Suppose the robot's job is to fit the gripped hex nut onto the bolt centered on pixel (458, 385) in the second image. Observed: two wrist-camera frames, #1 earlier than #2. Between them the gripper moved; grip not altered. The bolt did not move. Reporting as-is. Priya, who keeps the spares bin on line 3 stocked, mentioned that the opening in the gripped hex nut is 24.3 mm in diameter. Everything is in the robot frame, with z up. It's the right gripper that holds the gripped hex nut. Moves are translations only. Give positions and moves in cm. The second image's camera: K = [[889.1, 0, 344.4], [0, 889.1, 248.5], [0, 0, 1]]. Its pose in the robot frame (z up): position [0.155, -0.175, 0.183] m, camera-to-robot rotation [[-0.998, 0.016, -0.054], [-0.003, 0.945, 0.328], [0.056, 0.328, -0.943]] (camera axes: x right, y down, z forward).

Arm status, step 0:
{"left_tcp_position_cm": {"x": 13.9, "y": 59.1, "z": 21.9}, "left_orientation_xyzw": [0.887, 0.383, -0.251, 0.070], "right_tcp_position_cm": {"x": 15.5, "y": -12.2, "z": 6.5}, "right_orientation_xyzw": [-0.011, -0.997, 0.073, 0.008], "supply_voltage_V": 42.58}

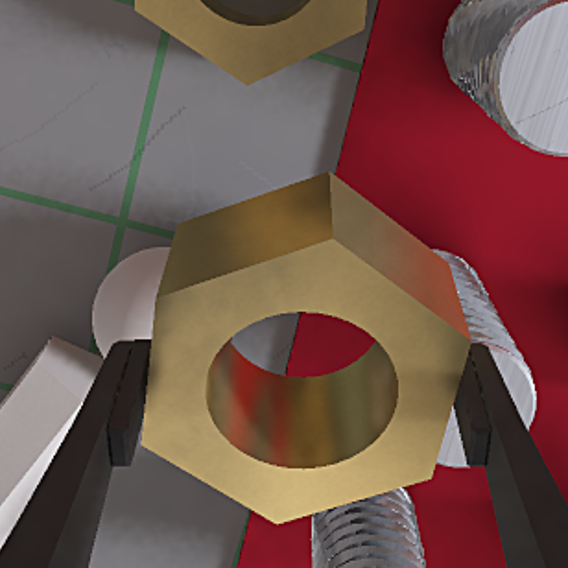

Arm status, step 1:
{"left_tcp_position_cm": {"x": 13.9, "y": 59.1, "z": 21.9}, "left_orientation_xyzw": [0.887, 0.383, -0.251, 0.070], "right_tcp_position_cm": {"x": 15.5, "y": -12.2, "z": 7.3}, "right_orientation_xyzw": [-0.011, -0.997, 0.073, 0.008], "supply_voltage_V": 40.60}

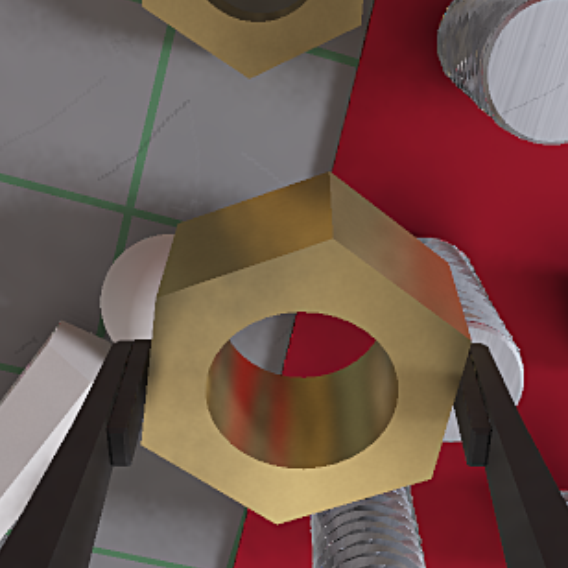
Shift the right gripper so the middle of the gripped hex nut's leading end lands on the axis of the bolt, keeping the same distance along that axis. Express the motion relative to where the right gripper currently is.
{"x": -2.6, "y": 2.1, "z": 0.0}
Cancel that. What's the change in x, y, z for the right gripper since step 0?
{"x": 0.0, "y": 0.0, "z": 0.8}
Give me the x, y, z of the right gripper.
{"x": 15.5, "y": -12.2, "z": 7.3}
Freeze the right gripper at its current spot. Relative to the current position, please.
{"x": 0.0, "y": 0.0, "z": 0.0}
